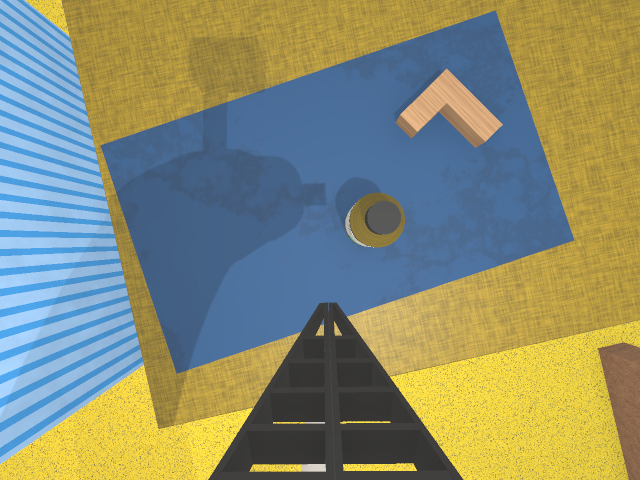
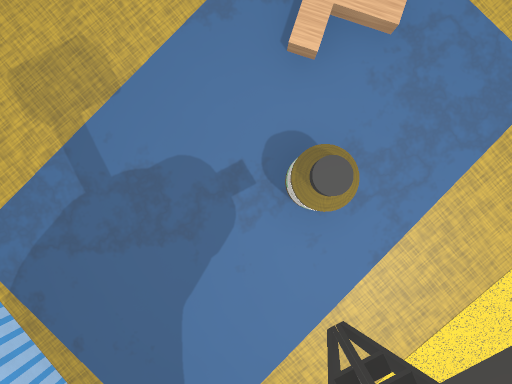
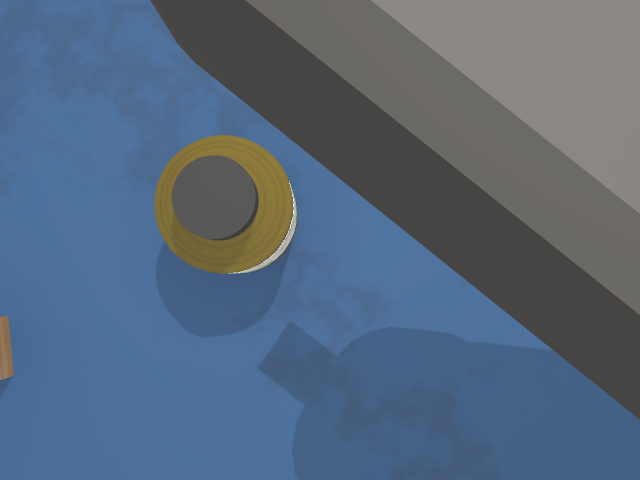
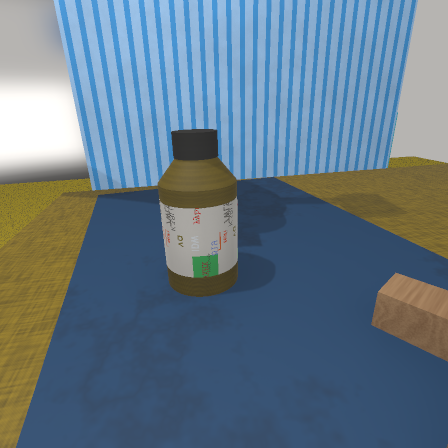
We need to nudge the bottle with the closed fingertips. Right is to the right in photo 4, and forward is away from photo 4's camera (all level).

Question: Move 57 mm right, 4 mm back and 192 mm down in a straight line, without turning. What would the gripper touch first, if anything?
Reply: Nothing
